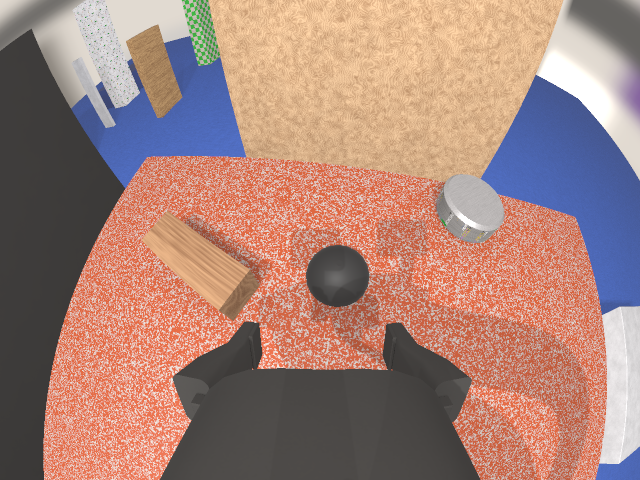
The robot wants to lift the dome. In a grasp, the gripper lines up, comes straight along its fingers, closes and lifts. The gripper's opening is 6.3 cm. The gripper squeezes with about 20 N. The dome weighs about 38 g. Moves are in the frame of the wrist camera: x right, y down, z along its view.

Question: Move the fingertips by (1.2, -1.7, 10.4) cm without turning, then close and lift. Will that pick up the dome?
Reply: No

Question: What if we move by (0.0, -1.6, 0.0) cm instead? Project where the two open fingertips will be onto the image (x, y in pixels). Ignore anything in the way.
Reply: (259, 309) and (386, 310)

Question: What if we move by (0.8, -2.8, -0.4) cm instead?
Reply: (273, 287) and (404, 287)

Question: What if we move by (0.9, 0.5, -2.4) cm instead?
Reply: (269, 370) and (415, 368)
